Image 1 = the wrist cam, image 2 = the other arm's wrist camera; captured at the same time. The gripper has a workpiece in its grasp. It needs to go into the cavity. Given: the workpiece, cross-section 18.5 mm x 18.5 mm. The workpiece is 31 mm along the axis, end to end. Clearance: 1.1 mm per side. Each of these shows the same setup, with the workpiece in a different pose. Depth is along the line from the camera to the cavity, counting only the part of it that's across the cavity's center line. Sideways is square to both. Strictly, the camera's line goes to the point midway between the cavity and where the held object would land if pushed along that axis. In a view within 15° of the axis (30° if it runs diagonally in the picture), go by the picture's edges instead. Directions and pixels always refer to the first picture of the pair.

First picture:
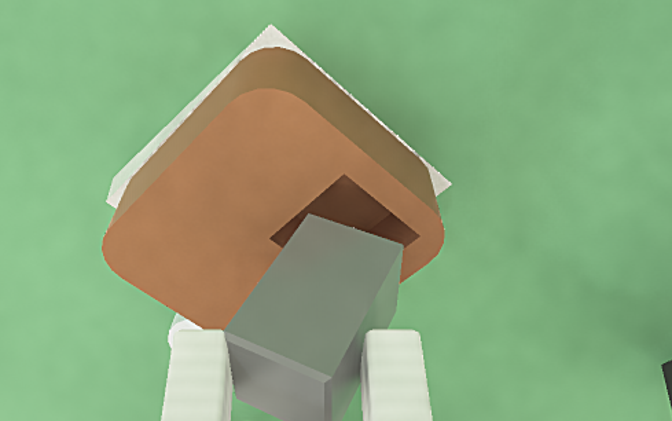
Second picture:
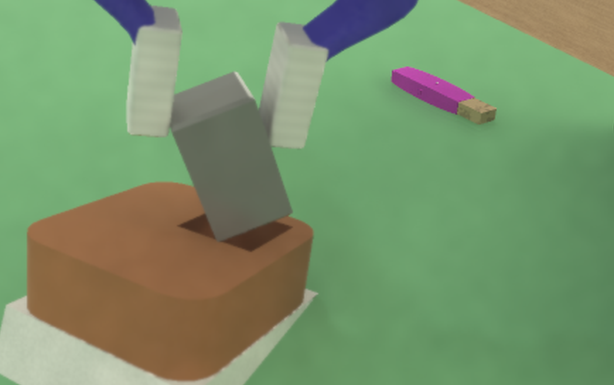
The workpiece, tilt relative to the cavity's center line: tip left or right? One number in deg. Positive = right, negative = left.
26.3
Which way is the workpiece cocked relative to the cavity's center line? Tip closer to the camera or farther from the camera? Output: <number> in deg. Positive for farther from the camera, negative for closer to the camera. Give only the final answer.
-5.3
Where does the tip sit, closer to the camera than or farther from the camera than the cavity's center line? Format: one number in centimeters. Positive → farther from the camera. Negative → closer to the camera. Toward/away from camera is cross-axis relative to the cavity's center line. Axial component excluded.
0.2
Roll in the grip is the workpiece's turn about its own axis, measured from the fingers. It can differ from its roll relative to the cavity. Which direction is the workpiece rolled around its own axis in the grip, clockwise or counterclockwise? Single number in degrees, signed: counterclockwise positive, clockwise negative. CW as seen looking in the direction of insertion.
2.1
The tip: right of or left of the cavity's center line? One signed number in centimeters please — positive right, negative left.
0.2
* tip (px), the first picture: (355, 260)

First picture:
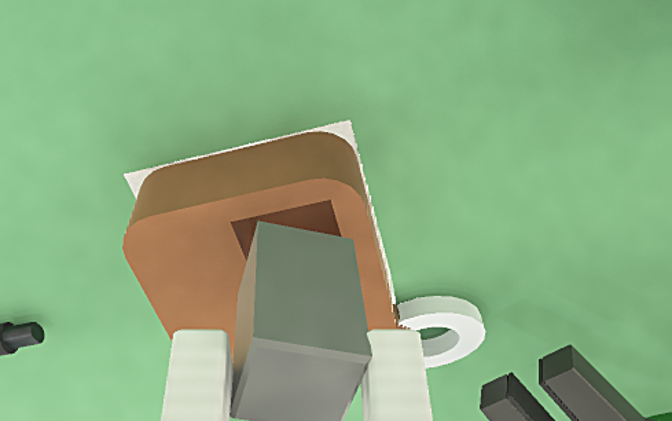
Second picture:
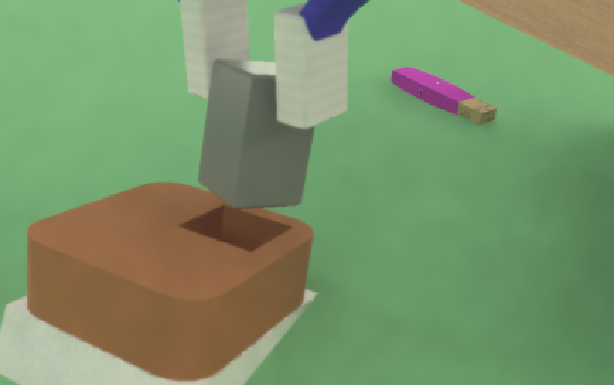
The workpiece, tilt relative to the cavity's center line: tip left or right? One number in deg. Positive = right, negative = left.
-0.9
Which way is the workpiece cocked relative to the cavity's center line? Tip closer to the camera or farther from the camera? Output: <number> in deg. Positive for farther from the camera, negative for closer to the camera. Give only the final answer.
1.7
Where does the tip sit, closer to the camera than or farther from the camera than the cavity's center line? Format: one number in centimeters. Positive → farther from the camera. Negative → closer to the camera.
-0.3
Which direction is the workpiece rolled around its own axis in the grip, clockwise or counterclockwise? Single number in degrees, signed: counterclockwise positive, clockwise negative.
-14.3
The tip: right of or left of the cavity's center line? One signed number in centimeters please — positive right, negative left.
0.0
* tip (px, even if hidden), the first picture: (294, 264)

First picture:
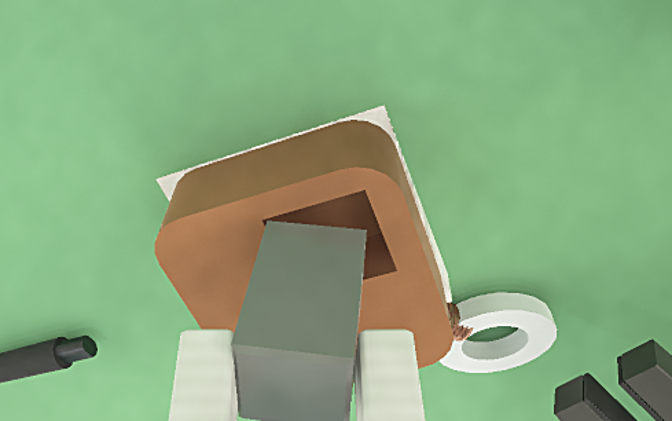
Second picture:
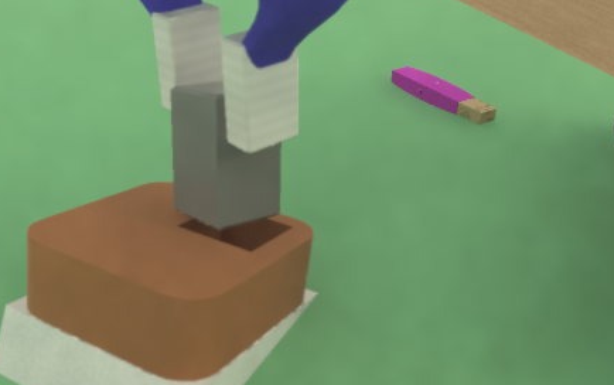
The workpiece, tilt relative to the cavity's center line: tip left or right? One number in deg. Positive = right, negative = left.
6.0
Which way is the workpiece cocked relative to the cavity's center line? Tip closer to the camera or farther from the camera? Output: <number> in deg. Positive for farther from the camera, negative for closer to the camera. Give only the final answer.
-3.2
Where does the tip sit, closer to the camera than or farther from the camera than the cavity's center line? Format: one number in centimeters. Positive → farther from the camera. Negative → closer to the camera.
0.1
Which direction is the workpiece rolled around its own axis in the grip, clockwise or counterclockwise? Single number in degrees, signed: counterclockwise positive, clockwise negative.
0.4
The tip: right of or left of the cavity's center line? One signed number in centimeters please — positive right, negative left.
-0.3
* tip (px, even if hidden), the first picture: (316, 258)

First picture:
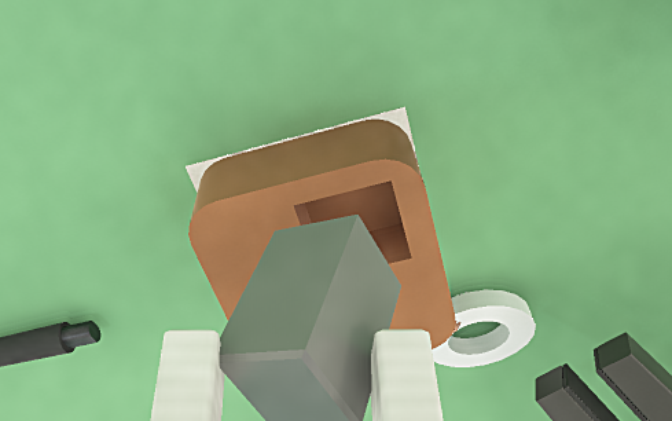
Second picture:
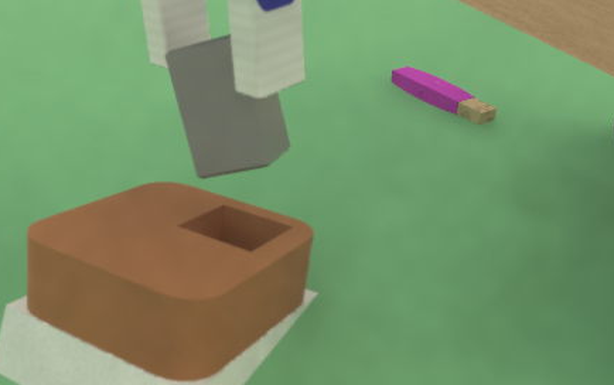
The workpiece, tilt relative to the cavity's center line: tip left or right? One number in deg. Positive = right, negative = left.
20.2
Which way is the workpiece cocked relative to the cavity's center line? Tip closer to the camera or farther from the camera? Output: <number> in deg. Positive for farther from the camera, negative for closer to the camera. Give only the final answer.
-7.9
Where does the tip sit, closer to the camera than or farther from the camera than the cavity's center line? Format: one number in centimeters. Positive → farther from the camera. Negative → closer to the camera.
-0.5
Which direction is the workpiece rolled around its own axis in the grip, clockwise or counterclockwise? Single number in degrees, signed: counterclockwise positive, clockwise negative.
31.1
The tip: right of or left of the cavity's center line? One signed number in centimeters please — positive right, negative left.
-0.4
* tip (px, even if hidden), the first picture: (338, 254)

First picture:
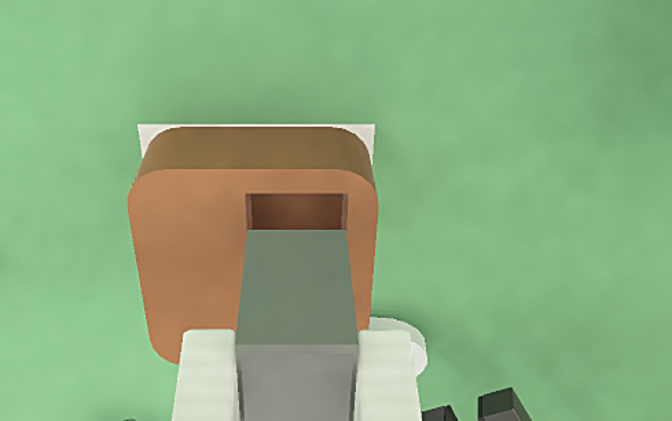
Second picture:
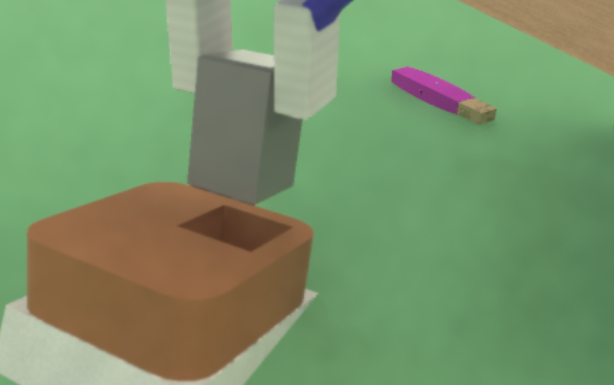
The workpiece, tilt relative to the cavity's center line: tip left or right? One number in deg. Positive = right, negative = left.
0.0
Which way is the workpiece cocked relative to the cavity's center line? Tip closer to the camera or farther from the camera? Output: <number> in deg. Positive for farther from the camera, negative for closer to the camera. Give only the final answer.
0.0
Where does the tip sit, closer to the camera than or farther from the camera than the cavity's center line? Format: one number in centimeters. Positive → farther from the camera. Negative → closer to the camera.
0.0
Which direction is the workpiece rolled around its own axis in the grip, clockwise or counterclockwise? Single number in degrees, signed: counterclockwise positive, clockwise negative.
0.0
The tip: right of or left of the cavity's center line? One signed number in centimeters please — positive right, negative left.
0.0
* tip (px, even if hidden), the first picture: (296, 265)

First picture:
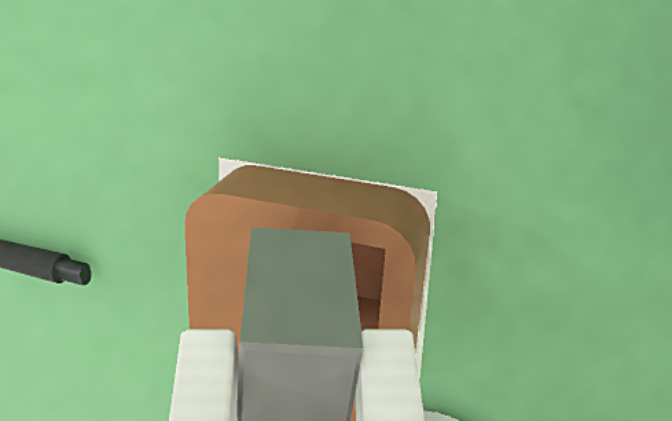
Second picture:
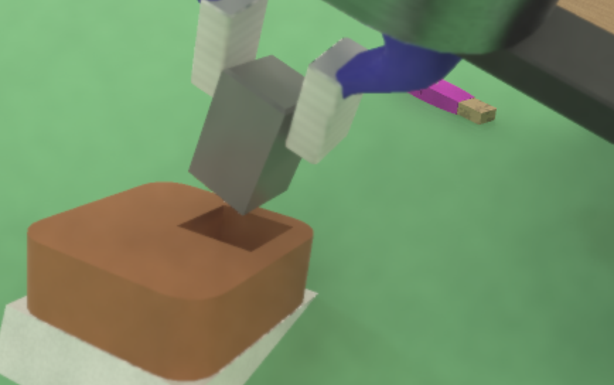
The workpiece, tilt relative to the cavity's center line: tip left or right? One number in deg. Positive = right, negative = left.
-21.9
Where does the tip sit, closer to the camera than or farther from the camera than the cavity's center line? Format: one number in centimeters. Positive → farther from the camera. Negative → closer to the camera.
-0.4
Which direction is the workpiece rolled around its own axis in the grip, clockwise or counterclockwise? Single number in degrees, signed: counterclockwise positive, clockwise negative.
-4.2
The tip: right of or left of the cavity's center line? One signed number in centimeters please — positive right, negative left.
-0.8
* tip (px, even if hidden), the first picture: (297, 265)
